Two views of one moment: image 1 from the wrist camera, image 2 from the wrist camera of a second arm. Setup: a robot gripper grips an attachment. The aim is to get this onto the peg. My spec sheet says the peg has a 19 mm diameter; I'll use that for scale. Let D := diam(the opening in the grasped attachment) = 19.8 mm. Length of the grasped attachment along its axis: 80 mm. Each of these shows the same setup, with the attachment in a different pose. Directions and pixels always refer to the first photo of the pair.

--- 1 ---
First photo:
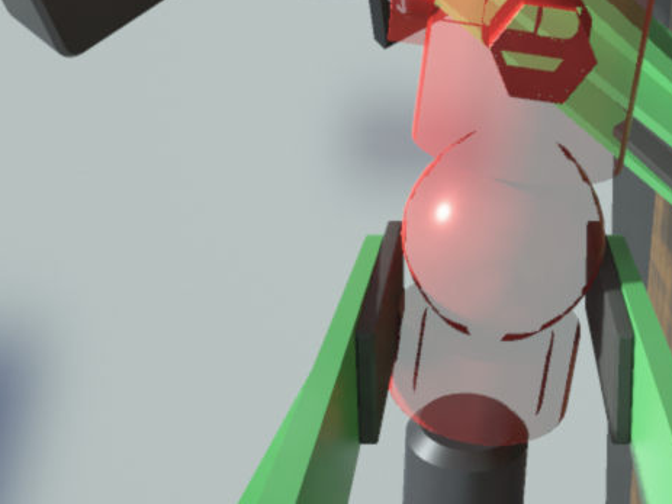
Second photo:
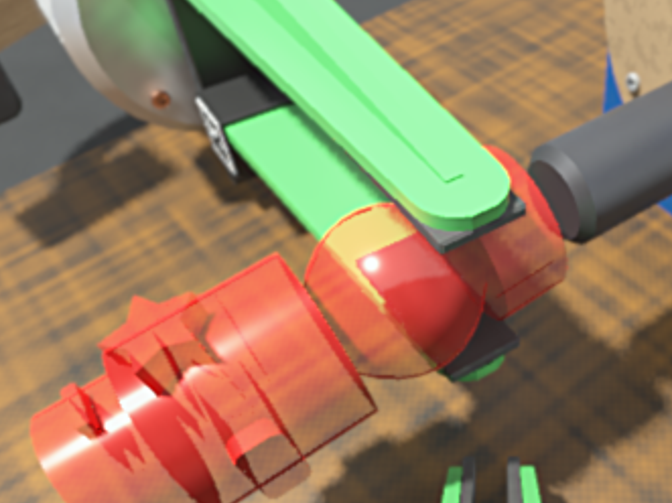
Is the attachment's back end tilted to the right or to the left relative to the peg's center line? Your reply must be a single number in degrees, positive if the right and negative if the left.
5

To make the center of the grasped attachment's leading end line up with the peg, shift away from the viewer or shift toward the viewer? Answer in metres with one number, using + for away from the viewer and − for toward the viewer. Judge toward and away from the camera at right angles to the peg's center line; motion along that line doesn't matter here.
0.001

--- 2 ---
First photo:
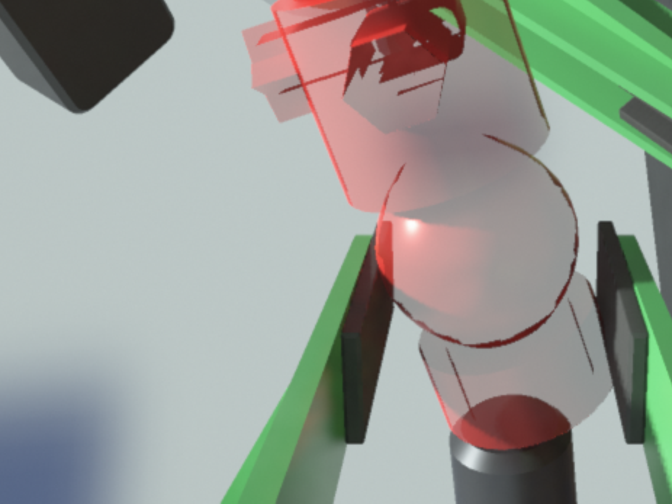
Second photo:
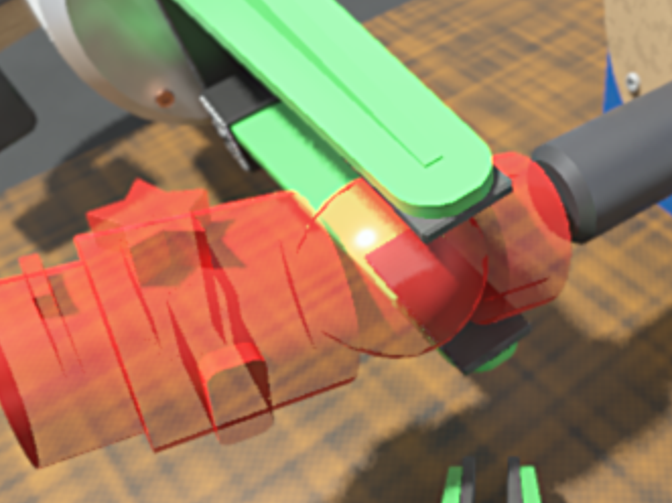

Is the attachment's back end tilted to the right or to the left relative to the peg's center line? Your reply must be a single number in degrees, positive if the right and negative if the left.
-13

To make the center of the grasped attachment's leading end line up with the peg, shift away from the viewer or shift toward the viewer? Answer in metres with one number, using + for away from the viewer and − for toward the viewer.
0.000

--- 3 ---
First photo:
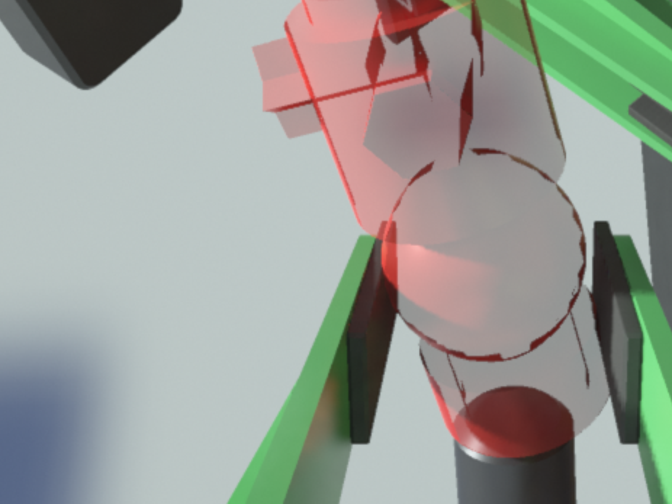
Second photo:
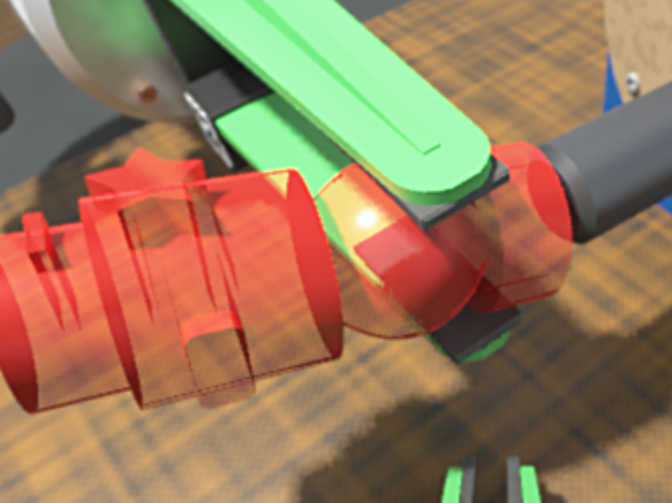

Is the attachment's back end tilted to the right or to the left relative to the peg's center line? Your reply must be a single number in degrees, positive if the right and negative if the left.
-12

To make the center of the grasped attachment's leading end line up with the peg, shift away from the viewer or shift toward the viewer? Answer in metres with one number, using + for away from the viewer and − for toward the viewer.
0.000

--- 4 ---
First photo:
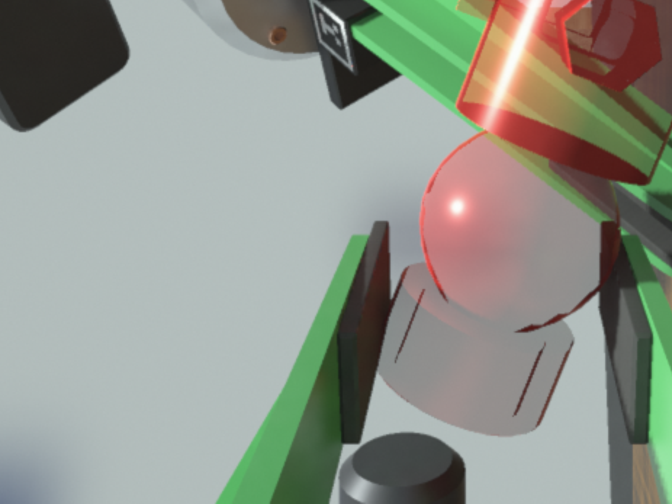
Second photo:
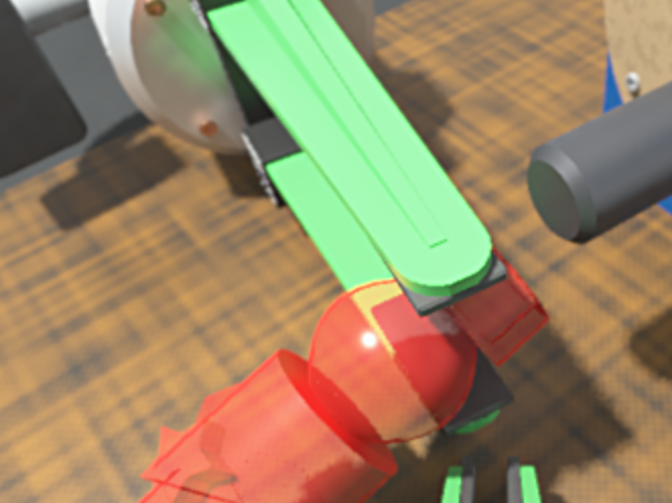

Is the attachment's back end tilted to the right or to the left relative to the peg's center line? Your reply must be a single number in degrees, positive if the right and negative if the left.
21
